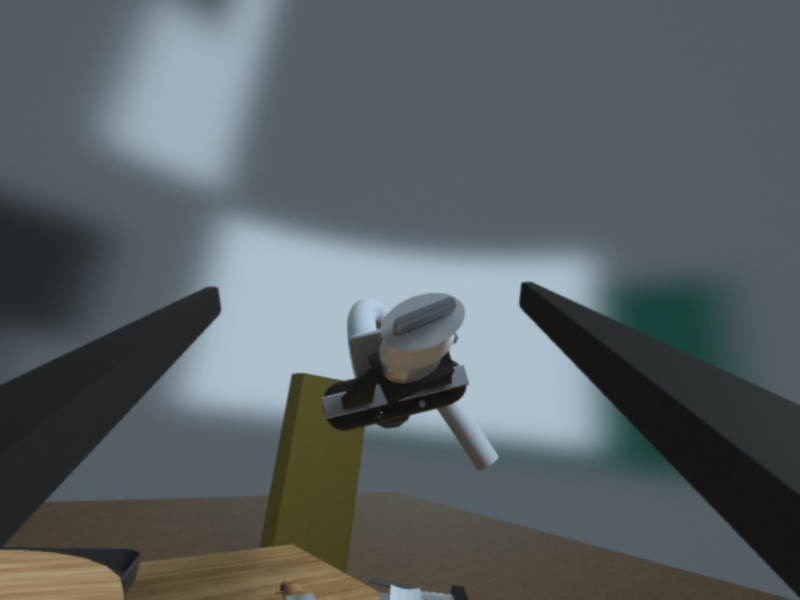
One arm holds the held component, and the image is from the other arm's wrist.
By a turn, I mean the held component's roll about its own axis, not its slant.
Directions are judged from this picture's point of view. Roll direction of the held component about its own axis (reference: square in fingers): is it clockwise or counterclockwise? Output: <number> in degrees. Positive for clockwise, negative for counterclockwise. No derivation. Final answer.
-10.9
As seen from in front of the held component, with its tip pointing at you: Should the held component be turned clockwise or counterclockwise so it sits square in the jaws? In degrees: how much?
clockwise, 10.9 deg
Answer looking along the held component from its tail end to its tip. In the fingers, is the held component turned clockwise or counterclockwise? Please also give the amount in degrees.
clockwise, 10.9 deg
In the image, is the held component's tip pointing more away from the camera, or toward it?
toward
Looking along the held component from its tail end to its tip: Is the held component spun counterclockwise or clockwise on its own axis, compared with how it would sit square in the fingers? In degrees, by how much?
clockwise, 10.9 deg
